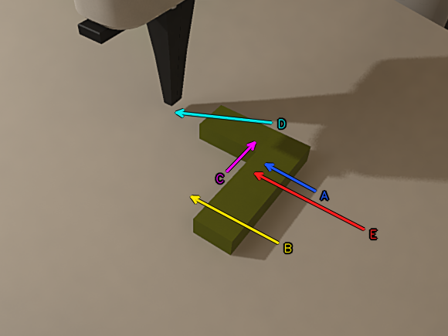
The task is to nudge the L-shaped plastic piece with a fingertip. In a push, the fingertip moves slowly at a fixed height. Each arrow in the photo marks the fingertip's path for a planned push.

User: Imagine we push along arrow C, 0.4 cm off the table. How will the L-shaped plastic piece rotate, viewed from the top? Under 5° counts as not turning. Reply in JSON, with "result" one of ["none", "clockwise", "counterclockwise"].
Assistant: {"result": "clockwise"}
